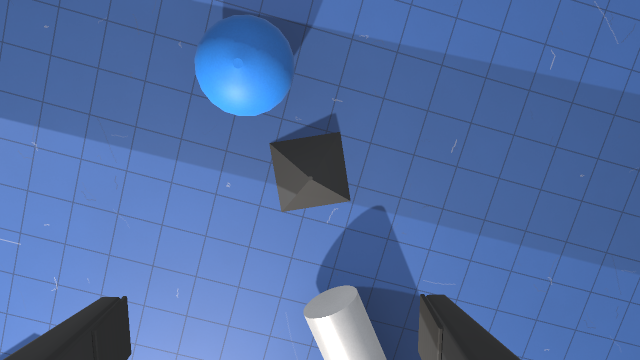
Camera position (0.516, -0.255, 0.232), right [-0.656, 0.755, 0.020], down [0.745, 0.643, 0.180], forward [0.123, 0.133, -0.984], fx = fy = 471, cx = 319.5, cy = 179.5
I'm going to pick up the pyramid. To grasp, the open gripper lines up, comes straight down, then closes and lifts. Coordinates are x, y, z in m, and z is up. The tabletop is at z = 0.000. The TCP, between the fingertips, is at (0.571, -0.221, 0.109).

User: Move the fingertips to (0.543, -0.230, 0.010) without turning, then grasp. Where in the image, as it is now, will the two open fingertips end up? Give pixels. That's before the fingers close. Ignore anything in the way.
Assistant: (227, 172) and (397, 172)

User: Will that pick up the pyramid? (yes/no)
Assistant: no
